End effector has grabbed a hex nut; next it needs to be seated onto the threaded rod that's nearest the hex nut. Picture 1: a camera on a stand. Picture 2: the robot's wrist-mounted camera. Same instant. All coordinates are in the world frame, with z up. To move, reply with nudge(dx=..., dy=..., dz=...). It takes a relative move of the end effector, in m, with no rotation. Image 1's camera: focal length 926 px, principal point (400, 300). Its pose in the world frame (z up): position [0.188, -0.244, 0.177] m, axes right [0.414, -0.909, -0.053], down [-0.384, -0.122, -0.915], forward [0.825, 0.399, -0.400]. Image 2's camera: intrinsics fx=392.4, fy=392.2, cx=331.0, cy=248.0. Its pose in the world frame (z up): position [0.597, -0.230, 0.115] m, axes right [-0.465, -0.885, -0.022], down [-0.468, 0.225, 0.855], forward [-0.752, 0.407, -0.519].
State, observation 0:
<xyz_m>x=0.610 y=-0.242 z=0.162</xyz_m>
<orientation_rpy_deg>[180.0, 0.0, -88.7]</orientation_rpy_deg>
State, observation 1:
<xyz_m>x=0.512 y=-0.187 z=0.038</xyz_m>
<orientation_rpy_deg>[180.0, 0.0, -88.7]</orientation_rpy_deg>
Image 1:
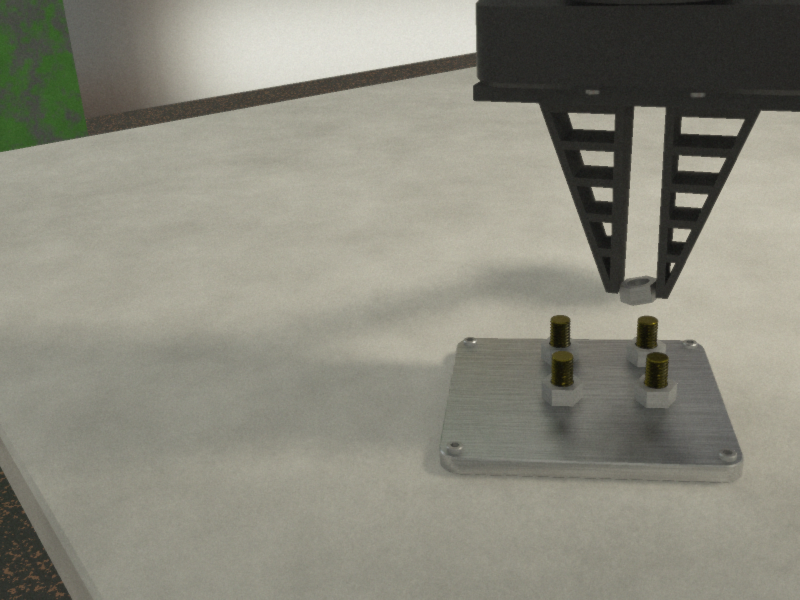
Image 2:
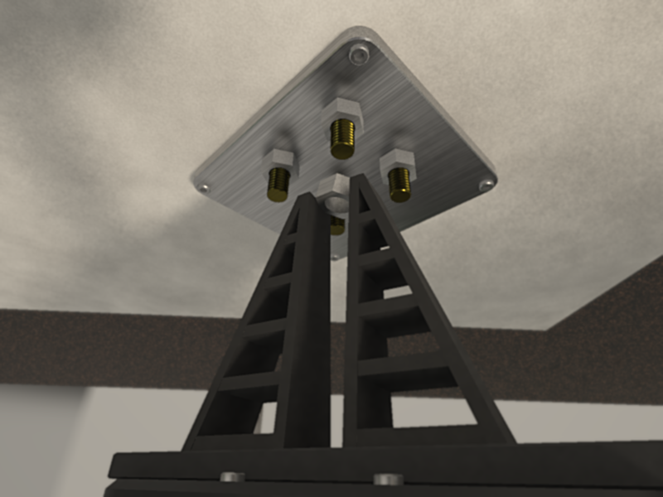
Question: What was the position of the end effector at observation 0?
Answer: x=0.610 y=-0.242 z=0.162

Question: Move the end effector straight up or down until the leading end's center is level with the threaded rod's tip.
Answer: nudge(dx=0.000, dy=0.000, dz=-0.010)

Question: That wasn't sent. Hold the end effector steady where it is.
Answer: nudge(dx=0.000, dy=0.000, dz=0.000)
